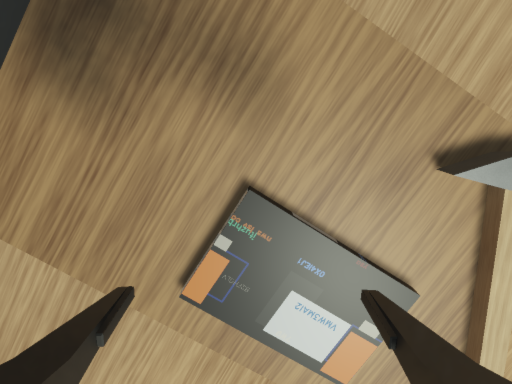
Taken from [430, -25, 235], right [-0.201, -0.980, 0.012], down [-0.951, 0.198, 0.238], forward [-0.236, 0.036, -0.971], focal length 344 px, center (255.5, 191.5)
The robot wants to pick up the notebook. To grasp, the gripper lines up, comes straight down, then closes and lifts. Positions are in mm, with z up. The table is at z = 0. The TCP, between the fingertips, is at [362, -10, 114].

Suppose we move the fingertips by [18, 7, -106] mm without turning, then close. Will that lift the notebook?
No
